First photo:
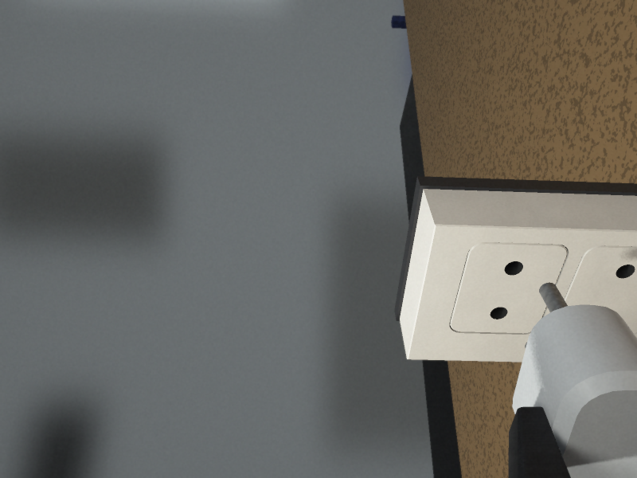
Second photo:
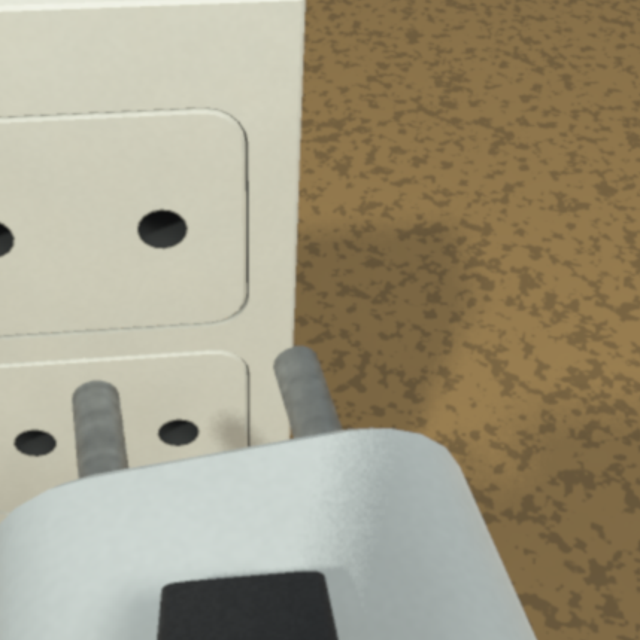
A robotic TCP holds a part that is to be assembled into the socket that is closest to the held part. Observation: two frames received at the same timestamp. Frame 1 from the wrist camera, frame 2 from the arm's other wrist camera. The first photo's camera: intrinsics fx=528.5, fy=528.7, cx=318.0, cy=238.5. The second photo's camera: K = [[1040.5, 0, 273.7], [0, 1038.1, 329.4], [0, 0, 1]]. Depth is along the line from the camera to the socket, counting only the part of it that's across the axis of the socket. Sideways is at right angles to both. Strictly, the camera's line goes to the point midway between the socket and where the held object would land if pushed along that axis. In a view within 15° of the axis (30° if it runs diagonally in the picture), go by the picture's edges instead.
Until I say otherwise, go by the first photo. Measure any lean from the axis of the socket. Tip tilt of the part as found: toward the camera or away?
As found, the tip is tilted 6° away from the camera.
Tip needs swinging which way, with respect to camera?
Toward the camera.
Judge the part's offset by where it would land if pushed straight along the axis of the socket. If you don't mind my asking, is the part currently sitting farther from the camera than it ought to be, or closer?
closer
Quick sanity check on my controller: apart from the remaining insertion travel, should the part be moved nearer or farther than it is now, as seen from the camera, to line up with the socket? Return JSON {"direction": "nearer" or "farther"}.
{"direction": "farther"}
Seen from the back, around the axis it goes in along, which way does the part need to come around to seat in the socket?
Clockwise
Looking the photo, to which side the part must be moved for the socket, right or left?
Left
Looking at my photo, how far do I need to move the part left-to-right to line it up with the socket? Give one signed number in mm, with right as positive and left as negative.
-5.5 mm
